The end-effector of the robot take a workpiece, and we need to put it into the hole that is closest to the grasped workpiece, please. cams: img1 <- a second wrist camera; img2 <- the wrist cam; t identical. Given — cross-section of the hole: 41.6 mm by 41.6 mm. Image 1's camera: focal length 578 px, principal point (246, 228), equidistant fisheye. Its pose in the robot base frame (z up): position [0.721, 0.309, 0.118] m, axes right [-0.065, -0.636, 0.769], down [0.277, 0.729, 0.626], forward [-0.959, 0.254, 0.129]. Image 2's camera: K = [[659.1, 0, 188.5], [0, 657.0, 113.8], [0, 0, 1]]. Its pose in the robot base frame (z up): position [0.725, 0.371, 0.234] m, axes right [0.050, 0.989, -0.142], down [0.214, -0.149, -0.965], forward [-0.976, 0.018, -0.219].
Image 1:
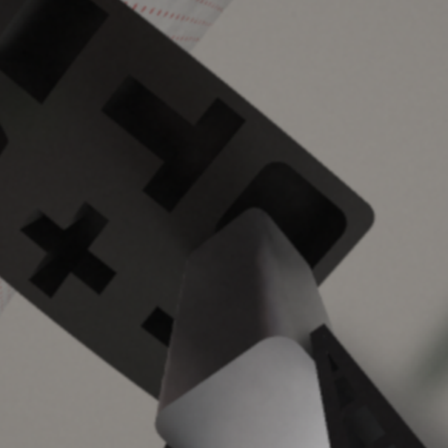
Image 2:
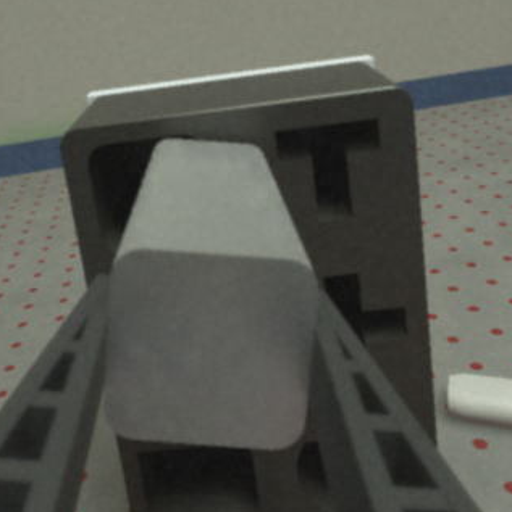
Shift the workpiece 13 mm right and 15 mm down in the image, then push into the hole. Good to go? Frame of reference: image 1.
Not yet. That move goes the wrong way. Swing the workpiece's rear end 2° left and 4° up in the image, pivoting on its tip. Turn it 12° counterclockwise, as seen from its rear end. Shift the workpiece 13 mm right and 15 mm up in the image. Then slide it straight in.
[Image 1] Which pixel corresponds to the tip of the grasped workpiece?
(248, 268)
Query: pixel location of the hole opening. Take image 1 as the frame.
(281, 227)
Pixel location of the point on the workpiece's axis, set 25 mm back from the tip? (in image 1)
(251, 293)
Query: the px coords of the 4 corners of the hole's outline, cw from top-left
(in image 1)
(274, 153), (354, 221), (286, 298), (206, 234)
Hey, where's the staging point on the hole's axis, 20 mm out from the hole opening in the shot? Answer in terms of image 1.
(284, 239)
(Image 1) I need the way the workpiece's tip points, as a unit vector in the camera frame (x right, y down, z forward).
[-0.03, -0.28, 0.96]
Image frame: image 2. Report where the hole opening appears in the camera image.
(151, 195)
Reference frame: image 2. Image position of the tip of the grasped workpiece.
(206, 195)
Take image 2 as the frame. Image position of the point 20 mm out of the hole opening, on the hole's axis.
(145, 216)
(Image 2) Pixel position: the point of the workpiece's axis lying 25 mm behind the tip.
(206, 217)
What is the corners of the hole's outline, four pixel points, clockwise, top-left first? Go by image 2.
(84, 146), (201, 131), (217, 242), (104, 255)
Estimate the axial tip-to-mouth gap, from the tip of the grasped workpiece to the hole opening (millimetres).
6
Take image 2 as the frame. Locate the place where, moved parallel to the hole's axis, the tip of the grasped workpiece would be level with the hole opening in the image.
(206, 189)
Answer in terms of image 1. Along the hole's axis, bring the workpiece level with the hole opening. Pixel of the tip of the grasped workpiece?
(248, 264)
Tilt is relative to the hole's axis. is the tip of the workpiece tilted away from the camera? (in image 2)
yes
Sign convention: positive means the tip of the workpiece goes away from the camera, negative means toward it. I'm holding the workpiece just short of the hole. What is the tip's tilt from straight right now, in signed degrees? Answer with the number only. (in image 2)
5
